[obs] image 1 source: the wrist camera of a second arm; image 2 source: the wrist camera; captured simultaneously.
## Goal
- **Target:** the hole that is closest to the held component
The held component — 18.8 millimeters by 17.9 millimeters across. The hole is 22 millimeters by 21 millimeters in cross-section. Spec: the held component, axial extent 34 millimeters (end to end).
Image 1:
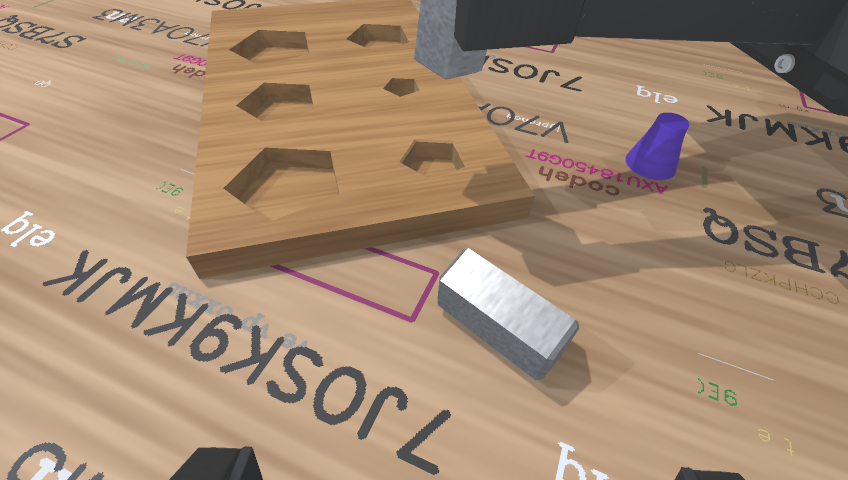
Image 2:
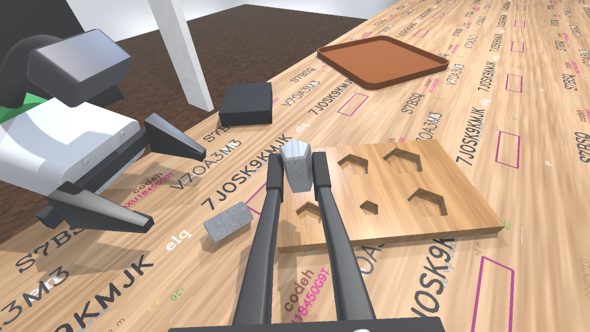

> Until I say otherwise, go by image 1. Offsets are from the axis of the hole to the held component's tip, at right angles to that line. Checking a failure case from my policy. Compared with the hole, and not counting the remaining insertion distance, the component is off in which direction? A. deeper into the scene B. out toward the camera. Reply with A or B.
B
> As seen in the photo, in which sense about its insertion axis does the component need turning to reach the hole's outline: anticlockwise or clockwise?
anticlockwise
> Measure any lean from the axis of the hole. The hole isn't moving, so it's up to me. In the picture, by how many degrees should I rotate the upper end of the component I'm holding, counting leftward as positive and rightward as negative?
5.8°
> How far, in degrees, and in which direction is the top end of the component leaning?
5.8° to the right
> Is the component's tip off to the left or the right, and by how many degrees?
The left, 5.8°
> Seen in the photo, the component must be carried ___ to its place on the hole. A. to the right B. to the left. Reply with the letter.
B
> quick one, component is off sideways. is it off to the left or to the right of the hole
to the right
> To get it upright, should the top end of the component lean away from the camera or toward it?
away
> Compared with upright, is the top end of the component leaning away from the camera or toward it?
toward
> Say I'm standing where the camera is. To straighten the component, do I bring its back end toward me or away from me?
Away
